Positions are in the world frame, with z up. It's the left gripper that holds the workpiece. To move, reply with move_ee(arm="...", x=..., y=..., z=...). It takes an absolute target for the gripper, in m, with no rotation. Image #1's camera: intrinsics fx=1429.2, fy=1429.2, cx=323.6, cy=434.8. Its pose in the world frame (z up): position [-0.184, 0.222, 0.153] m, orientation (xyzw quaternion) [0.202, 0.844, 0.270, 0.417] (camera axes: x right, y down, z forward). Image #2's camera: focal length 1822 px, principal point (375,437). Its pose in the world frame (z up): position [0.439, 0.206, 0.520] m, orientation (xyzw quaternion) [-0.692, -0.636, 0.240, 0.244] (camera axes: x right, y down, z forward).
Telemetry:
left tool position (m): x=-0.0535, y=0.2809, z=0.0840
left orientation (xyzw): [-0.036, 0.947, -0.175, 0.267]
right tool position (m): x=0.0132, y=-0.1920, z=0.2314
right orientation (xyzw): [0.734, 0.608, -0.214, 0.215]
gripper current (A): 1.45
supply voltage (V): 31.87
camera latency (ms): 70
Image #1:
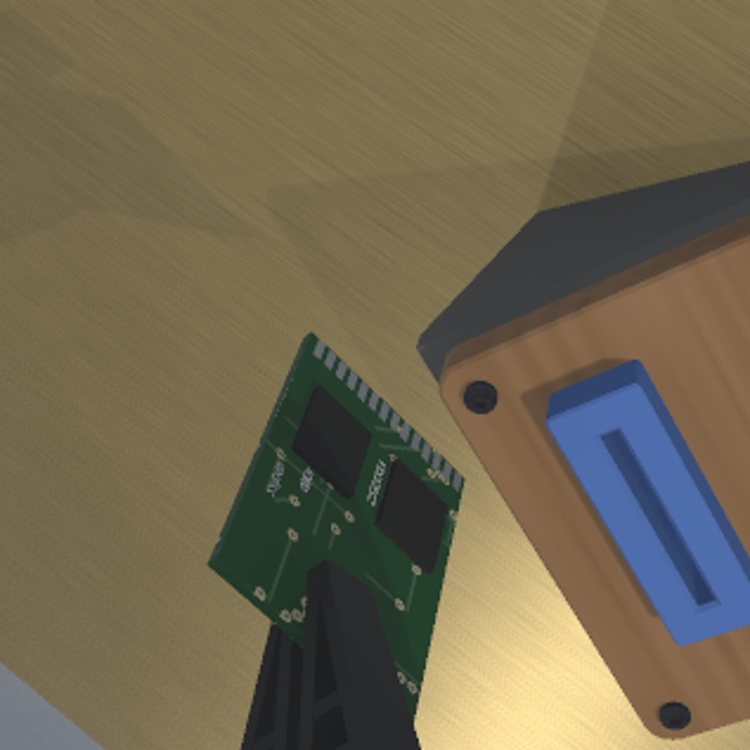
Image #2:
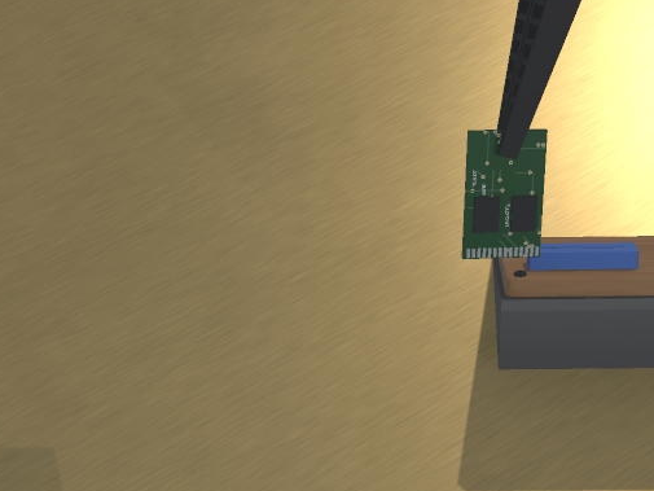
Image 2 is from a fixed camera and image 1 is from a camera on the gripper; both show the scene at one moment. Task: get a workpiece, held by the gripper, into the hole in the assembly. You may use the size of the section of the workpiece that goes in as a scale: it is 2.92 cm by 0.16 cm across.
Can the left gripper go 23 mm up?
move_ee(arm="left", x=-0.0535, y=0.2809, z=0.1070)

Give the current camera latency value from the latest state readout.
70 ms
